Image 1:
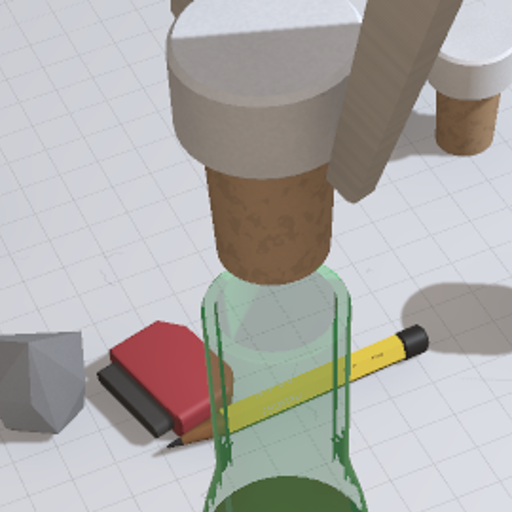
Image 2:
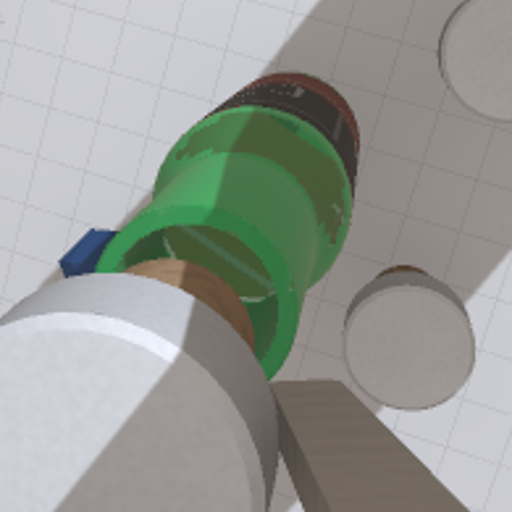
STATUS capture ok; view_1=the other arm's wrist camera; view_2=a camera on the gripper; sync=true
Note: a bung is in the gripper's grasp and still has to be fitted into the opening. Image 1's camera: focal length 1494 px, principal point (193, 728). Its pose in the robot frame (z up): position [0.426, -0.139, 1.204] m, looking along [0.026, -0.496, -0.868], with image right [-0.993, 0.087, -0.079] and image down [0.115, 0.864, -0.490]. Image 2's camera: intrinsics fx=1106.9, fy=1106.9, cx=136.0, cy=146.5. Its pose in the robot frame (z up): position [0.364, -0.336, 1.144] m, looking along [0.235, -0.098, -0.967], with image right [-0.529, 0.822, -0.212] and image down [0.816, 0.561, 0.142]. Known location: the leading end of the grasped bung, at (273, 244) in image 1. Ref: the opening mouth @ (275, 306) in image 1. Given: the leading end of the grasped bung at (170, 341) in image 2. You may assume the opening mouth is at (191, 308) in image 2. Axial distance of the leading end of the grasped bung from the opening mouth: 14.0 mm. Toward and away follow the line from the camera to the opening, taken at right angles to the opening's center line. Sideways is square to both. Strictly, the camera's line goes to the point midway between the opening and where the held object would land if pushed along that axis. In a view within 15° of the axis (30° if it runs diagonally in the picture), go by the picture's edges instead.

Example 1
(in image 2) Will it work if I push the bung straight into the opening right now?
Yes. It's lined up and straight, so push it straight in.

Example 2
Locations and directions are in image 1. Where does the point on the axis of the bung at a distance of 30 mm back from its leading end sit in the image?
(267, 90)

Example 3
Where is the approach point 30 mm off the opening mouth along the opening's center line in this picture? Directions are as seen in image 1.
(269, 167)

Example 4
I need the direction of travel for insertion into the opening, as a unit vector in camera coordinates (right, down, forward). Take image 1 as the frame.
[0.08, 0.49, 0.87]

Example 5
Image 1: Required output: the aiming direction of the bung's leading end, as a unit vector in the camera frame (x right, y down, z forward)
[0.08, 0.49, 0.87]

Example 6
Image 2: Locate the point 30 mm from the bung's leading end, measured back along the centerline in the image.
(106, 448)

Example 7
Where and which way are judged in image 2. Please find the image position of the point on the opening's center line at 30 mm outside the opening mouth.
(142, 393)

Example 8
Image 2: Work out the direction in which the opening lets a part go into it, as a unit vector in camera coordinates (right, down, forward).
[0.21, -0.14, 0.97]

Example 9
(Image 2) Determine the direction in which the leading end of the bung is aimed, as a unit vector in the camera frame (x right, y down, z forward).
[0.21, -0.14, 0.97]

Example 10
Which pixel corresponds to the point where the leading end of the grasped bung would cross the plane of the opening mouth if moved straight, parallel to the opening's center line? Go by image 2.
(190, 307)

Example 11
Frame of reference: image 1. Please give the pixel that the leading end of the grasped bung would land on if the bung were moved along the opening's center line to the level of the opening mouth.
(276, 305)
